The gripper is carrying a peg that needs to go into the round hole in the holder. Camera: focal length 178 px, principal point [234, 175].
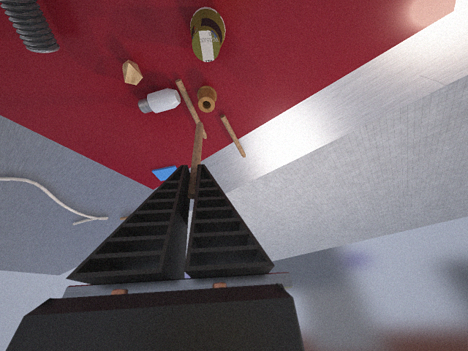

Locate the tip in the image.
[200, 123]
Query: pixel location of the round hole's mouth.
[206, 105]
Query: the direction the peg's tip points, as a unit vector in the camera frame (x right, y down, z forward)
[-0.06, -0.78, 0.62]
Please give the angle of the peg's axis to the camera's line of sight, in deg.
36
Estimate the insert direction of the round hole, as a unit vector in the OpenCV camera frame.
[-0.06, -0.78, 0.62]
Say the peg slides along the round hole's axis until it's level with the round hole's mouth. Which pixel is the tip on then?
[202, 102]
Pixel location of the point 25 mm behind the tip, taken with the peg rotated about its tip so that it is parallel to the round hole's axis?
[198, 143]
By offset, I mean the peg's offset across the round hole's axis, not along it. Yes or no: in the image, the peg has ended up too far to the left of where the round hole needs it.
Yes
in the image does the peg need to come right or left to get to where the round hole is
right
